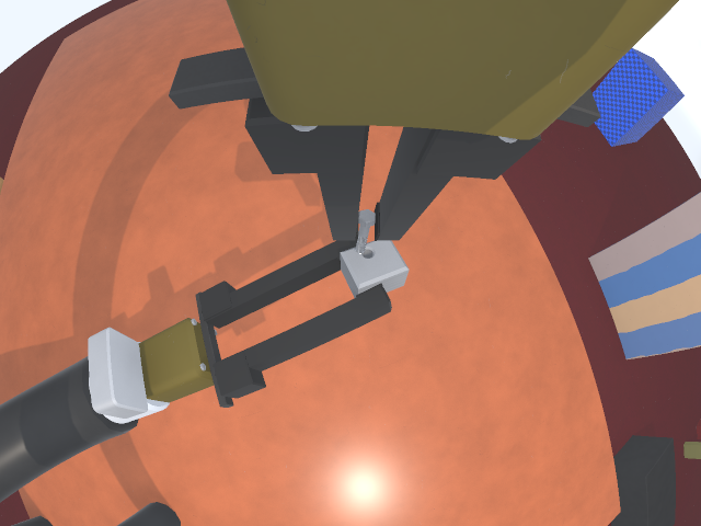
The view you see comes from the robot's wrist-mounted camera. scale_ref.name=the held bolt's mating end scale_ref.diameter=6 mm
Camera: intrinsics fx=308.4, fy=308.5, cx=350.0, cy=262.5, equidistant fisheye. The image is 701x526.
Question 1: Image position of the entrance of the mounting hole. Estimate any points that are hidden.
(367, 252)

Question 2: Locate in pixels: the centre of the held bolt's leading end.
(360, 250)

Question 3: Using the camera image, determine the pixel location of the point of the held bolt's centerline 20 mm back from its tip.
(364, 229)

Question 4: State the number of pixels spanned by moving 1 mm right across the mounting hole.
1.6

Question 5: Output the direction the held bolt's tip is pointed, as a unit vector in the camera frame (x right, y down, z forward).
[-0.10, 0.57, 0.81]

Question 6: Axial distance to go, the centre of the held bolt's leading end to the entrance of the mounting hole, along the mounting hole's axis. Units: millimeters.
2.9 mm

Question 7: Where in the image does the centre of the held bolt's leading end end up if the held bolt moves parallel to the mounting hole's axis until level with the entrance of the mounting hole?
(359, 253)

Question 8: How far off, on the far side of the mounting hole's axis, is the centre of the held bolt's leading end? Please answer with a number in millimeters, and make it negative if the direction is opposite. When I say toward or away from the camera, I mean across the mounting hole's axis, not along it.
-1.0

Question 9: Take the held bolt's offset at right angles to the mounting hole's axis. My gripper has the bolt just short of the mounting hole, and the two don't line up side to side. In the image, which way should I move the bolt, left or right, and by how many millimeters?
Right, 4.9 mm

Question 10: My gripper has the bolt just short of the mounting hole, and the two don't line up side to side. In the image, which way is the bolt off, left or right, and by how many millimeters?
Left, 4.9 mm

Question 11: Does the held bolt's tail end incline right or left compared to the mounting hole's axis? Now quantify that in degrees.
5 degrees right

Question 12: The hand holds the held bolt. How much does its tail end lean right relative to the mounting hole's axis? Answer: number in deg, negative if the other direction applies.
5

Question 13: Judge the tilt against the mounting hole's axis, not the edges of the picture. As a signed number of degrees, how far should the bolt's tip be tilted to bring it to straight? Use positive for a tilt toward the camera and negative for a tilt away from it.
-3°
